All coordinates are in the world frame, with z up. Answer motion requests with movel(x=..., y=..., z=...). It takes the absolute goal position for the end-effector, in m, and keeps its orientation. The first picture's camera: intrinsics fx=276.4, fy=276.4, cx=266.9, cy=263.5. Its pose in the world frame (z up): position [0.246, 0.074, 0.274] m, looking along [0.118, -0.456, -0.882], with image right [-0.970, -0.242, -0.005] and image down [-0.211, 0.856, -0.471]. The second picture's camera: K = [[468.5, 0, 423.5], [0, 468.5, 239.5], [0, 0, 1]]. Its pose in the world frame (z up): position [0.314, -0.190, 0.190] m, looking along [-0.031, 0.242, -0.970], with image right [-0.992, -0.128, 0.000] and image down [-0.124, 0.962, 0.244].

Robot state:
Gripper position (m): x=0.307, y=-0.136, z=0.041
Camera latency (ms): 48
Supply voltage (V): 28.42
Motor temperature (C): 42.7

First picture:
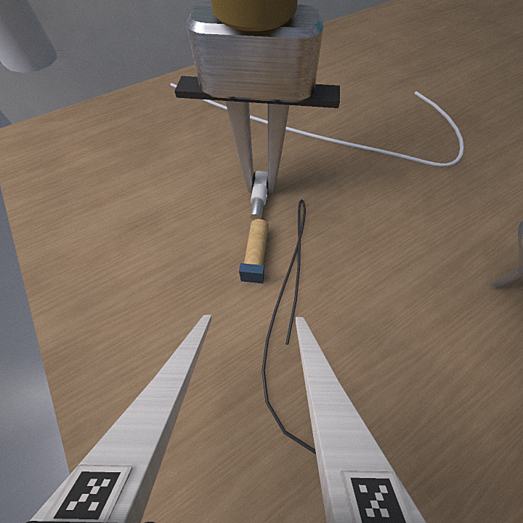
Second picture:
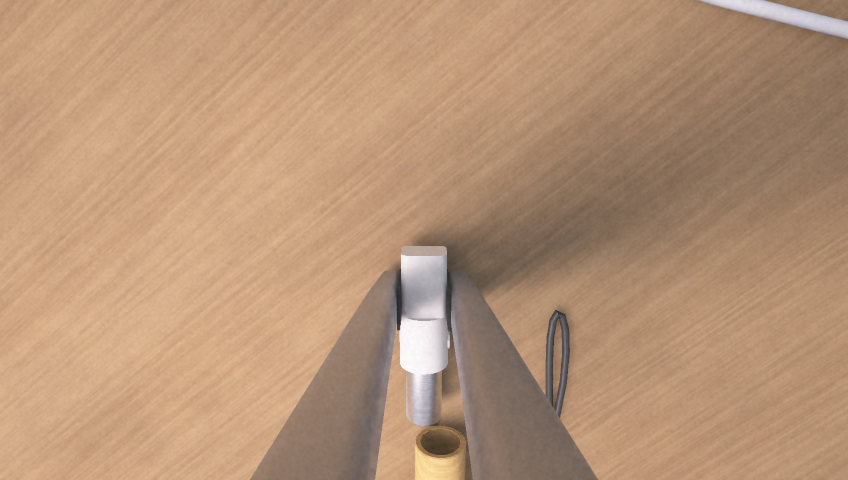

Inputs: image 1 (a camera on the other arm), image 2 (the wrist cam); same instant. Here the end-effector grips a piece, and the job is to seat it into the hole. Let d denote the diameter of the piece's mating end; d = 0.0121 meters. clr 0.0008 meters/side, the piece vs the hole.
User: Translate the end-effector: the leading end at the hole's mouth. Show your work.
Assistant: Now at x=0.307, y=-0.136, z=0.041
Move by x=-0.007, y=0.008, z=0.001
x: 0.307 - 0.007 = 0.300
y: -0.136 + 0.008 = -0.128
z: 0.041 + 0.001 = 0.042
Final answer: movel(x=0.300, y=-0.128, z=0.042)
